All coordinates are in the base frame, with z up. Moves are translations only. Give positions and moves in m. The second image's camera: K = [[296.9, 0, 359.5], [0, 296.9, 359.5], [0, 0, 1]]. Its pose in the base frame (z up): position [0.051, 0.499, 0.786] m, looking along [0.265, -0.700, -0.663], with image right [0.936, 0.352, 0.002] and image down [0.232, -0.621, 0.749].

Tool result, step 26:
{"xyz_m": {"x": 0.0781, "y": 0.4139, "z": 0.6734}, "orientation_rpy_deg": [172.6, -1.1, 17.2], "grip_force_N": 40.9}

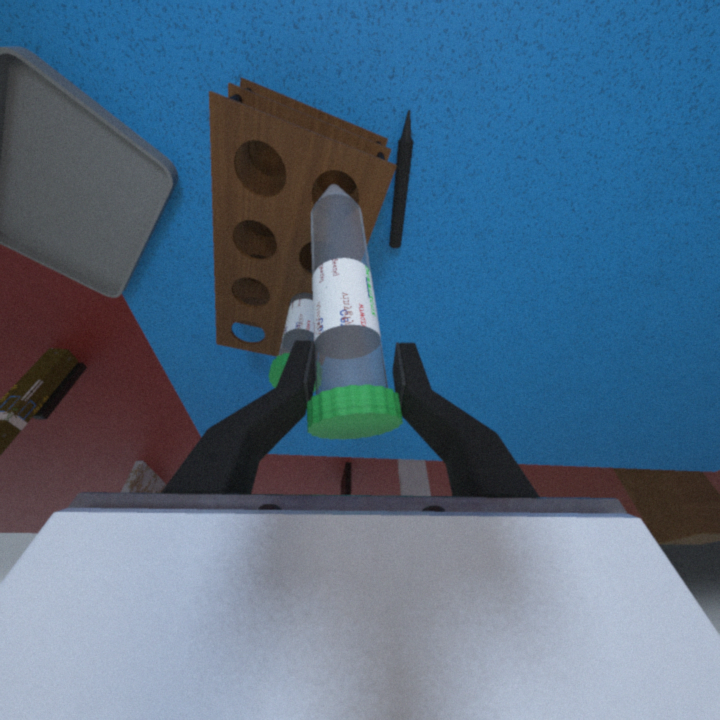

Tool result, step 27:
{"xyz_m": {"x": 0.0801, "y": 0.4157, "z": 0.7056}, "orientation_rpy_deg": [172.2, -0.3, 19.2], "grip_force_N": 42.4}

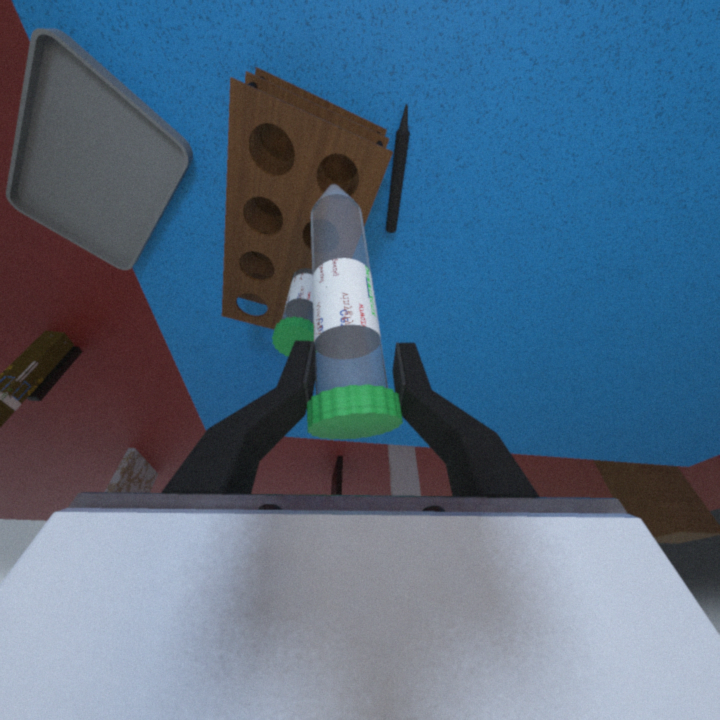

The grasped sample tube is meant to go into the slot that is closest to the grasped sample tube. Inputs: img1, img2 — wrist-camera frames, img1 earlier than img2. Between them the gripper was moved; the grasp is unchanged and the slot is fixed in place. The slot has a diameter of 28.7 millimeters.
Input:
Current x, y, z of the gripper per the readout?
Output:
{"x": 0.0801, "y": 0.4157, "z": 0.7056}
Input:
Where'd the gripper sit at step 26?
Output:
{"x": 0.0781, "y": 0.4139, "z": 0.6734}
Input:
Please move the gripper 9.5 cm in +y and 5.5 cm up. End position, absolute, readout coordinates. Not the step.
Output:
{"x": 0.0801, "y": 0.5107, "z": 0.7606}
